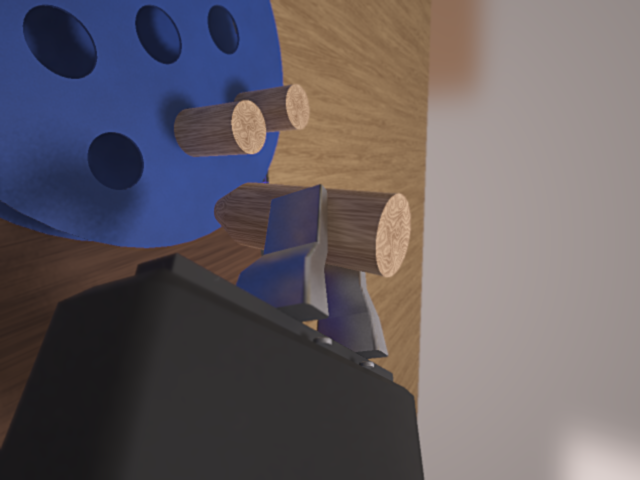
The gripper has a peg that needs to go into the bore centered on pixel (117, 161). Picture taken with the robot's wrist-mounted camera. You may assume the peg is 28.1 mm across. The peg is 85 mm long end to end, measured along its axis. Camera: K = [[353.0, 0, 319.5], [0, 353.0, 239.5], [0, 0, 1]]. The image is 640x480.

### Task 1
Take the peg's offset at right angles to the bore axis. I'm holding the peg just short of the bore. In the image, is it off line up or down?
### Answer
down
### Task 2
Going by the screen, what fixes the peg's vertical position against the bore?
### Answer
Bring it higher
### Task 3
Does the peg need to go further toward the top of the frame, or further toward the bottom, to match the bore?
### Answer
Further toward the top
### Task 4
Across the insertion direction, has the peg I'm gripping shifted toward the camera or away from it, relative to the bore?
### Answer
It has shifted away from the camera.
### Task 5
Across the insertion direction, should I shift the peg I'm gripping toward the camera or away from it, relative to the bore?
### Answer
I should shift it toward the camera.
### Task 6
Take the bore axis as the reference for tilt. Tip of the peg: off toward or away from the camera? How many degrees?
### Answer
Away, 5°
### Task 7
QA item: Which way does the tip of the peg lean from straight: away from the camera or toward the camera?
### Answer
The tip leans 5° away from the camera.
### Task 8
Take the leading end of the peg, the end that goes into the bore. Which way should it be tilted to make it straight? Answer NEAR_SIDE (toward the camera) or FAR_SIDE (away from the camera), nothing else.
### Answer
NEAR_SIDE
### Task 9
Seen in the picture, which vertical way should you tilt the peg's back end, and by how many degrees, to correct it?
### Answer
Up, 3°
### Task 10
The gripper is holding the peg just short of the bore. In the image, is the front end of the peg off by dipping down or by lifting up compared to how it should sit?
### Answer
up
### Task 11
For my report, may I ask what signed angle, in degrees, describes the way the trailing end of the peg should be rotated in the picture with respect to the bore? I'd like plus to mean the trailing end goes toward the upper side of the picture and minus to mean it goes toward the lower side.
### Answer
+3°
